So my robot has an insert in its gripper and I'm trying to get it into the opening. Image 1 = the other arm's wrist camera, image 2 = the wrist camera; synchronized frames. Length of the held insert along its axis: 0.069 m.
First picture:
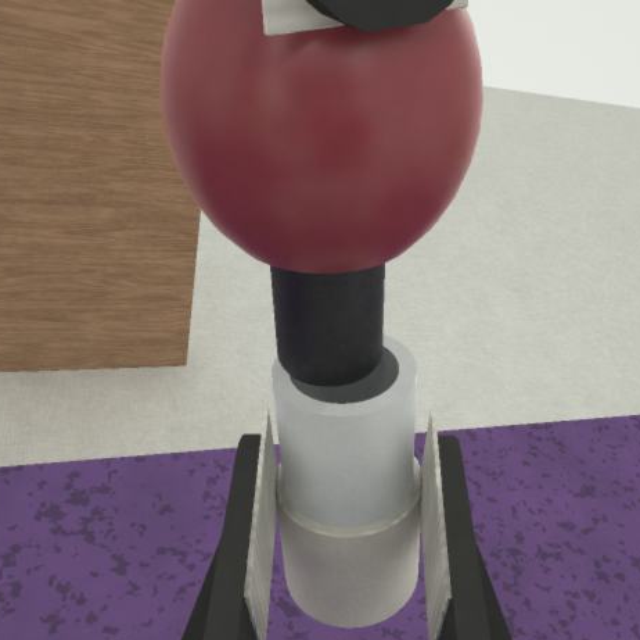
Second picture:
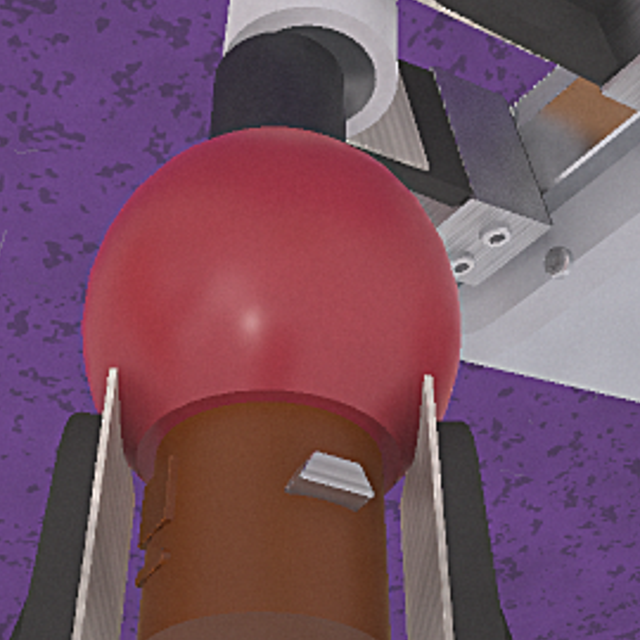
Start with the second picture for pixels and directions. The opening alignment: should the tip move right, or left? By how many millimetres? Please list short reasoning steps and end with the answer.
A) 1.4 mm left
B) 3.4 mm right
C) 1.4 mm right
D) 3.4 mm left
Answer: Tip at [279, 80], opening at [309, 78]
Gap along the axis ≈ 0.4 mm
Pushed straight in, it lands at [279, 78]
Its miss has a component of 29.4 px left
Scale that way ≈ 8.64 px/mm
Offset = 29.4 / 8.64 = 3.4 mm
Answer: B

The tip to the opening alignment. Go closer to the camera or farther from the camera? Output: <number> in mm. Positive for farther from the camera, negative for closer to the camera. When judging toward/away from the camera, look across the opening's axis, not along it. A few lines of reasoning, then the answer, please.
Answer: The second picture: tip at [279, 80], opening at [309, 78]
The first picture: tip at [330, 354], opening at [344, 368]
Let g be the gap along the axis, d the offset away from the second picture's camera, and s the offset to the right in the second picture
s ≈ -3.4 mm
In the second picture it looks 0.4 mm out along the axis: 0.65 g + 0.76 d + 0.01 s = 0.4
In the first picture it looks 2.0 mm out along the axis: 0.8 g - 0.3 d - 0.52 s = 2.0
Solving: g = 0.4 mm, d = 0.2 mm
Answer: -0.2

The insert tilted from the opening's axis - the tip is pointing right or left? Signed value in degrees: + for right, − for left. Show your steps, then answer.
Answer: Tip at [279, 80]
50 mm back along its center line: [269, 455]
If it were straight, that would be at [248, 455]
The difference has a component of 20.4 px right
At about 11.48 px/mm, that's 20.4 / 11.48 = 1.8 mm
Its back end leans asin(1.8 / 50) = 2° that way, so its tip points left
Answer: -2
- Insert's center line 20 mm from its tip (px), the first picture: [326, 229]
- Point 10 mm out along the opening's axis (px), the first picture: [341, 307]
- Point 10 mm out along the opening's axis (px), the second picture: [305, 138]
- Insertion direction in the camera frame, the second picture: [0.03, -0.74, 0.67]
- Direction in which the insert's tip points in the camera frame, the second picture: [0.00, -0.74, 0.67]
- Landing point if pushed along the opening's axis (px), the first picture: [330, 356]

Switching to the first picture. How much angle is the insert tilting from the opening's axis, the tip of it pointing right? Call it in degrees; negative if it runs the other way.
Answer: -1

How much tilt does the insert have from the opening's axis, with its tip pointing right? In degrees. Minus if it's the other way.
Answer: -1

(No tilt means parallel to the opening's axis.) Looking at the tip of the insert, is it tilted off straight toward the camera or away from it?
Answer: Away

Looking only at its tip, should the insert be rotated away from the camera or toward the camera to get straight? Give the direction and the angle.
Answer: Toward the camera, 2°
